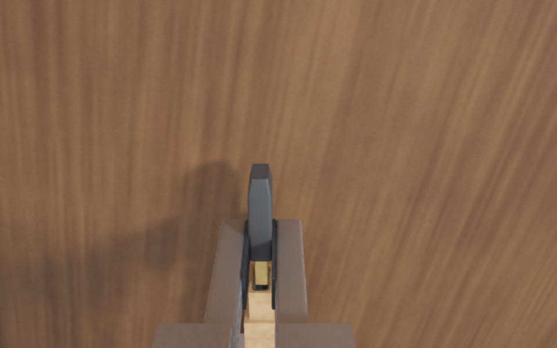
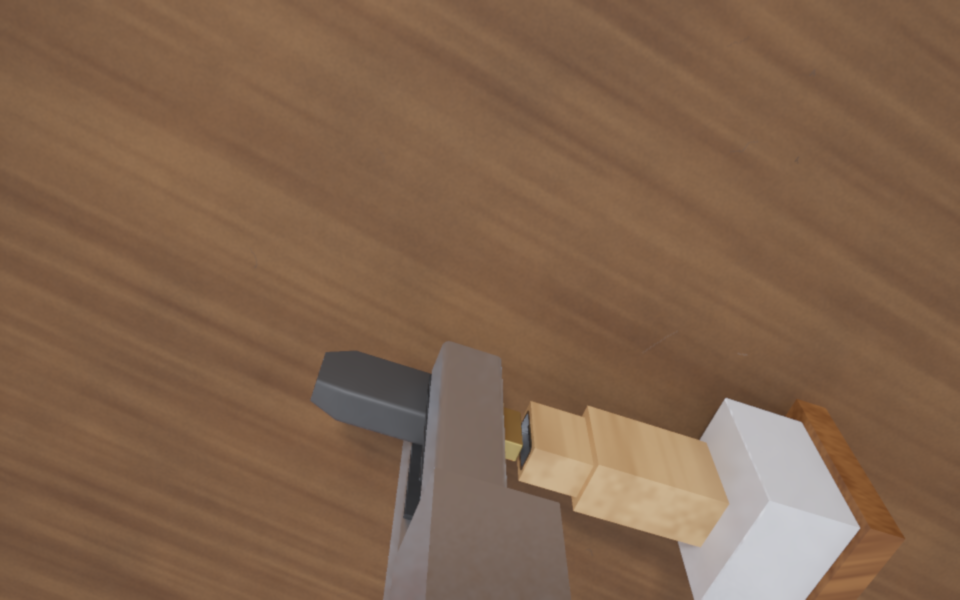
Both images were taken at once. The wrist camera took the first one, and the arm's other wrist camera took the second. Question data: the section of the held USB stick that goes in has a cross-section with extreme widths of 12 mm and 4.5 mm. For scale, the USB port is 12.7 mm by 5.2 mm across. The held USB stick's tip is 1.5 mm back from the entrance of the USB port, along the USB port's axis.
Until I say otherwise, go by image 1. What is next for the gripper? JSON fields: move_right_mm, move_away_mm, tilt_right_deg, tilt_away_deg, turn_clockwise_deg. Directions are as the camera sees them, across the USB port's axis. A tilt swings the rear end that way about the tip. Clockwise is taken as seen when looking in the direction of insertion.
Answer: {"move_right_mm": -0.1, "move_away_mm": -0.3, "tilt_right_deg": 0, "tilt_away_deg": 0, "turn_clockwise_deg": 0}

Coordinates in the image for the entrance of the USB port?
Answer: x=261, y=278

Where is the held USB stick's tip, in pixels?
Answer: x=261, y=274

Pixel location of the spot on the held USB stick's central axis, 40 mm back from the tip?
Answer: x=260, y=181

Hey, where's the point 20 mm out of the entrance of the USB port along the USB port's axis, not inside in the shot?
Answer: x=260, y=234

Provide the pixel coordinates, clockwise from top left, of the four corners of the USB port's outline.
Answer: x=255, y=267, x=268, y=267, x=268, y=289, x=253, y=289

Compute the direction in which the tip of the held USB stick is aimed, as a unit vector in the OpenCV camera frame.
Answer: [0.00, 0.88, 0.47]

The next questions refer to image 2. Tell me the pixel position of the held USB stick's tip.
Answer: x=518, y=436

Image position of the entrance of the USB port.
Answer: x=524, y=439

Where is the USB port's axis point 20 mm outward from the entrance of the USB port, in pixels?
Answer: x=436, y=413

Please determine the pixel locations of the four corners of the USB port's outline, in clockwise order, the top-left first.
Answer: x=527, y=412, x=530, y=449, x=521, y=468, x=519, y=430

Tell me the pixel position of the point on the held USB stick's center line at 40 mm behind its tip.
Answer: x=337, y=381

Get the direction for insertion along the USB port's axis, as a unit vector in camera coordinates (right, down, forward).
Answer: [0.94, 0.31, 0.16]

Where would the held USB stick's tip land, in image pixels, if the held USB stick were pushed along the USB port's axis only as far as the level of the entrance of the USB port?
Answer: x=524, y=438

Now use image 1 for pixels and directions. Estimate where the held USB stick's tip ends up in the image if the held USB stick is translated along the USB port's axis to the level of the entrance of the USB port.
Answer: x=262, y=277

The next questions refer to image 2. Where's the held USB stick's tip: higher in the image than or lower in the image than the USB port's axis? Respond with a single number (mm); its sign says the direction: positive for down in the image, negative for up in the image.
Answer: -0.3
